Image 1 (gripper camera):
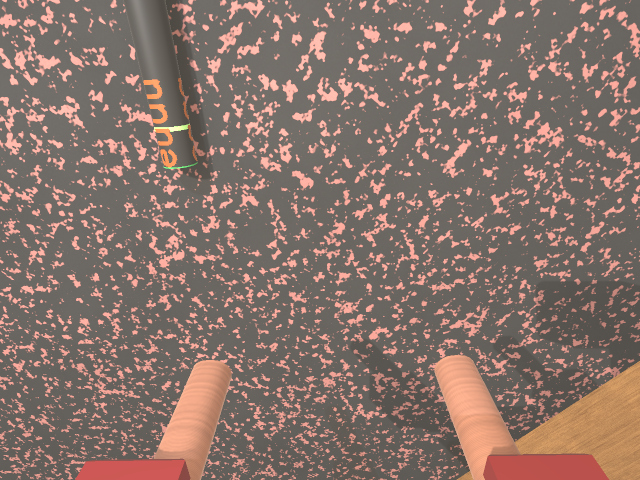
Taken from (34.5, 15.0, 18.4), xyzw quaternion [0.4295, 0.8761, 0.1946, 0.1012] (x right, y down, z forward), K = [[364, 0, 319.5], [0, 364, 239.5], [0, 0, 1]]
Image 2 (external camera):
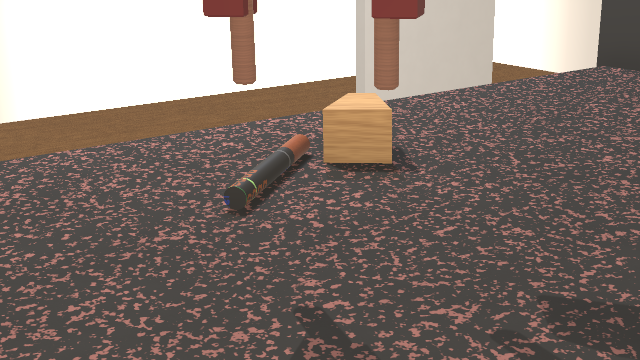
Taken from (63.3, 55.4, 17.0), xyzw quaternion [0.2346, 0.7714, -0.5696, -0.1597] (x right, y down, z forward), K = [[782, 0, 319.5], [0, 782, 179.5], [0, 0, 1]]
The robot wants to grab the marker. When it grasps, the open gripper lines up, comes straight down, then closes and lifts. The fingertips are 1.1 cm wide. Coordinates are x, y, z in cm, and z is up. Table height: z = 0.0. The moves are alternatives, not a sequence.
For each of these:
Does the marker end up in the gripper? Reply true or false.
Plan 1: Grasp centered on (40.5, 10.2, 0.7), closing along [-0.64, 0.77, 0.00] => true
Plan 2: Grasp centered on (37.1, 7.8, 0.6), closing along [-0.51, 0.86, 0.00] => true
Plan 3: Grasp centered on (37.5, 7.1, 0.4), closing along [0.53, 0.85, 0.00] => false
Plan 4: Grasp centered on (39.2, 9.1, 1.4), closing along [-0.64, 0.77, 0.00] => false
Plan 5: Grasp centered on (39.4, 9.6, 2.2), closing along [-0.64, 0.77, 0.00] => false
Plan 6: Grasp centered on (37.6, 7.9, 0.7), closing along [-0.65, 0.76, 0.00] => true
